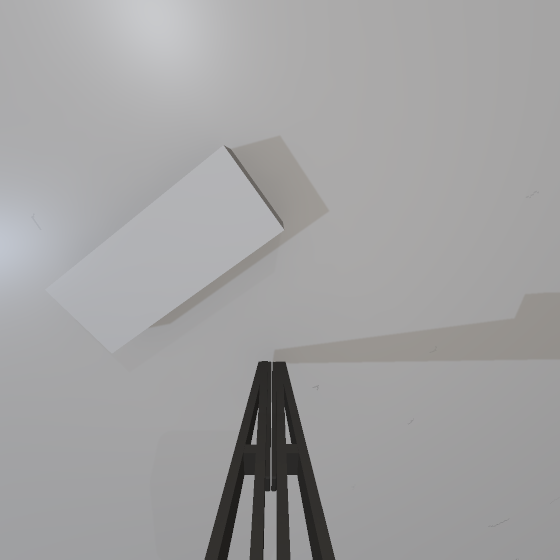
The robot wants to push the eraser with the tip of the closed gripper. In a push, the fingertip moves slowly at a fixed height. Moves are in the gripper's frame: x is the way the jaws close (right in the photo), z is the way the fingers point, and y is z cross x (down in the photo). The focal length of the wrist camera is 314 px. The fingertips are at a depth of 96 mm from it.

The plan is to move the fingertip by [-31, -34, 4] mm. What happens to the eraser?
It slides, and turns clockwise by about 30° (seen from above).
